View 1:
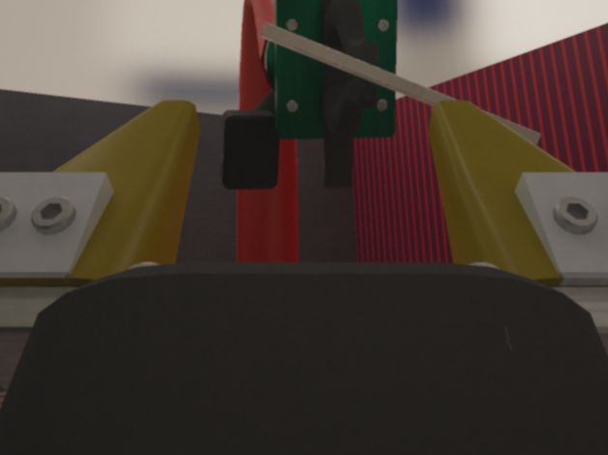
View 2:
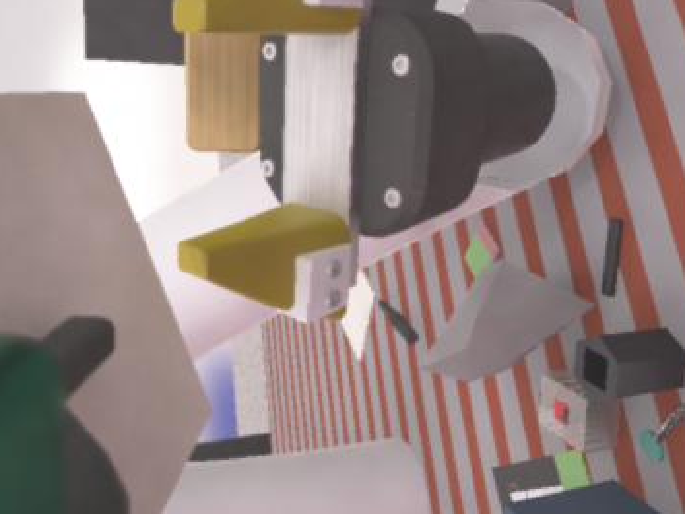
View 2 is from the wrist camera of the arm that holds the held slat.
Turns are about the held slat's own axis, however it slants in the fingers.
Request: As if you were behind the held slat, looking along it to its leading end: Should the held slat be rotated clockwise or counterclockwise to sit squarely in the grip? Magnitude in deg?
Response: clockwise, 22 deg
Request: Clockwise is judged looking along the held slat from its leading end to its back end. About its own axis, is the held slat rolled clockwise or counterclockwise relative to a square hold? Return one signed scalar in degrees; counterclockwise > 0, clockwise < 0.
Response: -22
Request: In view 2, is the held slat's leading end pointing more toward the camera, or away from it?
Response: away
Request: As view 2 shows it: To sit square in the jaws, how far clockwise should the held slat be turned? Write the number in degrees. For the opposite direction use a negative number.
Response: 22
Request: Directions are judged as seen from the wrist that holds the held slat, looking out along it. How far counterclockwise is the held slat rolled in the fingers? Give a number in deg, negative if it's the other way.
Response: 22
